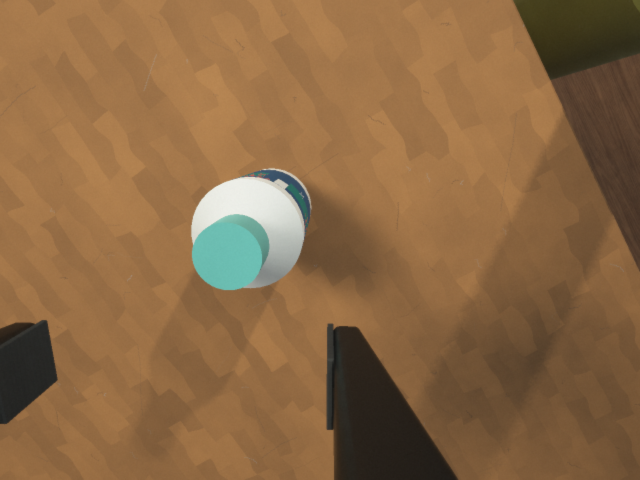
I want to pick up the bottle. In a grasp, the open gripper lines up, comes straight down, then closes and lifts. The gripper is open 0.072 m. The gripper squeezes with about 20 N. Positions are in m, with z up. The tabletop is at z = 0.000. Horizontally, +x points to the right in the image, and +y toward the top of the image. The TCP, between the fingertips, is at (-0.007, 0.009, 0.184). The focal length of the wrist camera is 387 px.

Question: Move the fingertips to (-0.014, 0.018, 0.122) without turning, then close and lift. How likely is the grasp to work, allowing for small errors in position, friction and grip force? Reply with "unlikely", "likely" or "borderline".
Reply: likely

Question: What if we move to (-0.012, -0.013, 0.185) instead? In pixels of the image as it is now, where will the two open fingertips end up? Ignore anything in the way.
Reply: (50, 422) and (310, 427)

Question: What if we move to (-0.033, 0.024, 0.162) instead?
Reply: (13, 270) and (242, 271)

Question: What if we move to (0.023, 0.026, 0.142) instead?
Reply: (211, 249) and (413, 250)

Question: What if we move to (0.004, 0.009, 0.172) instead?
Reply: (119, 329) and (365, 332)
